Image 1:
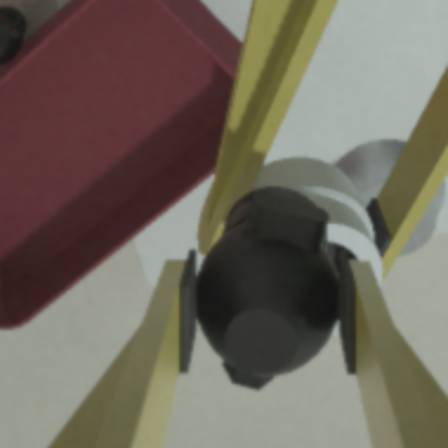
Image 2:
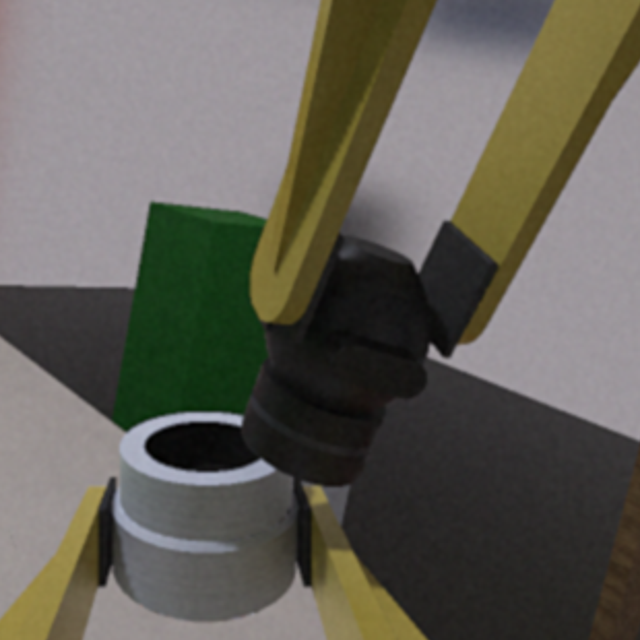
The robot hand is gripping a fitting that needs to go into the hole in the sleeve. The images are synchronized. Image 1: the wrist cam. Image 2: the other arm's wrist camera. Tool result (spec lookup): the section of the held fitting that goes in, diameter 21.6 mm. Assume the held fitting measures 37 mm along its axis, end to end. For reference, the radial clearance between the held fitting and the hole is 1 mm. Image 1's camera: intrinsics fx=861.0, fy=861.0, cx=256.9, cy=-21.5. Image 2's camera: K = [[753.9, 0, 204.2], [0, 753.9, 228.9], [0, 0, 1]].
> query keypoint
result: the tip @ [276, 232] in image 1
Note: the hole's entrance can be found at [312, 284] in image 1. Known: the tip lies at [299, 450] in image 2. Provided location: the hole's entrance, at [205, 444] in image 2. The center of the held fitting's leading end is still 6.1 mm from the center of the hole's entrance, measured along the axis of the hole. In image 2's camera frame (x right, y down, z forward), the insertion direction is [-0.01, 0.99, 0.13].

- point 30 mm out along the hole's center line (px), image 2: [207, 290]
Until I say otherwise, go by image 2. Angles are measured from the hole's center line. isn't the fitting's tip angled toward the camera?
no
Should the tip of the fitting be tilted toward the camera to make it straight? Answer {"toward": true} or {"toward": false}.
{"toward": true}
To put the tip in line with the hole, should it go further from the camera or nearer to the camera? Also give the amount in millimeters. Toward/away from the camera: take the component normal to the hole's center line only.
14.9 mm further
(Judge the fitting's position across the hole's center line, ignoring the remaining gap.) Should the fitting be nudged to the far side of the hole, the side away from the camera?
Yes
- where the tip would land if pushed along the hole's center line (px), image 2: [298, 484]
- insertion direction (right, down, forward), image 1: [-0.18, -0.36, 0.92]
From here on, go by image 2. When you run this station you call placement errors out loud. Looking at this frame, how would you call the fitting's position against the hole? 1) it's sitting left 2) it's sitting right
2
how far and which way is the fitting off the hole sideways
16.8 mm right
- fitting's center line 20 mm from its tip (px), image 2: [340, 344]
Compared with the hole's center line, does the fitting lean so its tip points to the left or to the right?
left
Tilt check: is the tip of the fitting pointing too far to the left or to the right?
left
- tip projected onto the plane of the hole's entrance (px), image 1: [270, 214]
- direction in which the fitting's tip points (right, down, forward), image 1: [0.09, -0.21, 0.97]
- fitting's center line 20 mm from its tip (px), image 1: [268, 285]
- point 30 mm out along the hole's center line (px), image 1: [349, 390]
